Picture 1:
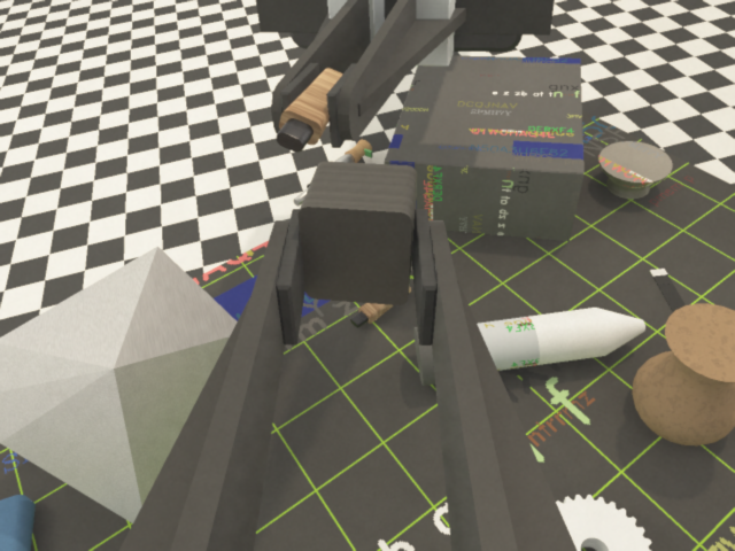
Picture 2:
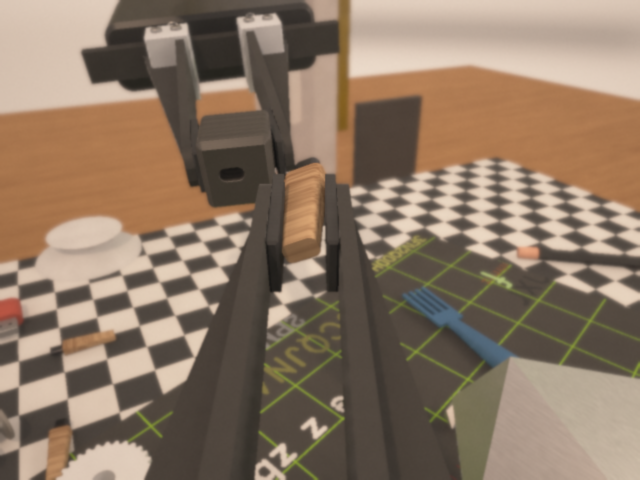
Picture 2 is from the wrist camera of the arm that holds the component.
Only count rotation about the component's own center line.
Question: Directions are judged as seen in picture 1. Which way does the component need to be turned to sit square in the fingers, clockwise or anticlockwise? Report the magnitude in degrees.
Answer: 22° anticlockwise
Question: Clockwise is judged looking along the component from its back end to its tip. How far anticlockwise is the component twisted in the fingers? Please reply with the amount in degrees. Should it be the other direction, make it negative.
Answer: 22
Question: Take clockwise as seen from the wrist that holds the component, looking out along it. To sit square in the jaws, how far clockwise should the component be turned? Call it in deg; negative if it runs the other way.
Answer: 22
